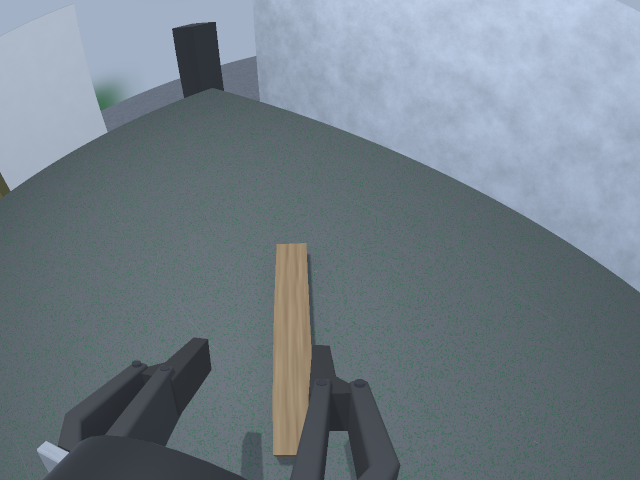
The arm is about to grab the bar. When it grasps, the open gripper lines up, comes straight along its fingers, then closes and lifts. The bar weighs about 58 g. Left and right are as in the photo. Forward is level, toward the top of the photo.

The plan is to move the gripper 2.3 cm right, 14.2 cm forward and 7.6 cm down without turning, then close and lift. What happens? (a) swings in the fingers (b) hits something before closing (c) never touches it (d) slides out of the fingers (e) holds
b
